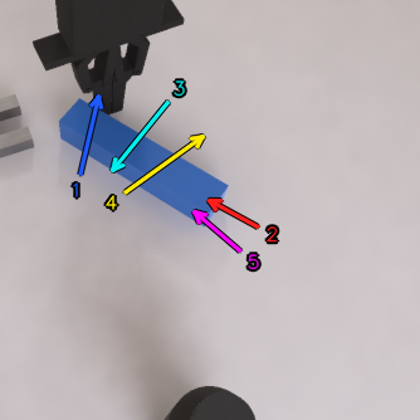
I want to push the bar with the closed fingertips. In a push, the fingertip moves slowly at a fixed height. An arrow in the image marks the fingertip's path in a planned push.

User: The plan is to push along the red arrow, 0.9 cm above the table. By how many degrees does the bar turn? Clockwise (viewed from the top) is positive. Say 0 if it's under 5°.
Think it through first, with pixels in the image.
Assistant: The push goes from [257, 226] to [209, 200].
In the image, it goes mostly left.
The center of mass is at [140, 160].
The push's line passes through the center of mass.
Pushing left, through the center of mass, slides it with almost no turn.
Answer: 0
